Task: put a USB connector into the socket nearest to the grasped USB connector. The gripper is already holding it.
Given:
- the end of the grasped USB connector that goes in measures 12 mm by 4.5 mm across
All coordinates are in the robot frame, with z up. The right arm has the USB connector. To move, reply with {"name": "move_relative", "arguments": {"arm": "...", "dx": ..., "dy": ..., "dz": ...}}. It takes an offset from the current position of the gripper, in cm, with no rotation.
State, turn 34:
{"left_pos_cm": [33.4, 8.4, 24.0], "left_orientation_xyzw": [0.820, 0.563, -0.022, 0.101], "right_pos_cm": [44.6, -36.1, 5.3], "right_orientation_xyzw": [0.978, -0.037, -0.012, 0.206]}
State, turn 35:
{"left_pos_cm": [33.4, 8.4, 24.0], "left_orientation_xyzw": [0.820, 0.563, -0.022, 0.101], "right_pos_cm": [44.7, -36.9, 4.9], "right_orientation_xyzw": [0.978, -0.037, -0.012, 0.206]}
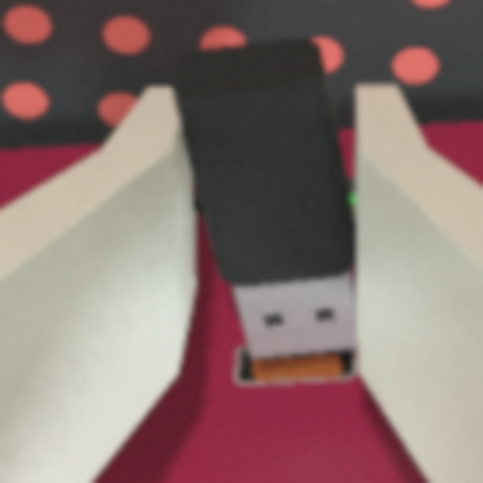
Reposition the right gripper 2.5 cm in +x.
{"name": "move_relative", "arguments": {"arm": "right", "dx": 2.5, "dy": 0.0, "dz": 0.0}}
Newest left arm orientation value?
[0.820, 0.563, -0.022, 0.101]
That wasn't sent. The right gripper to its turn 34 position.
{"name": "move_relative", "arguments": {"arm": "right", "dx": -0.1, "dy": 0.8, "dz": 0.4}}
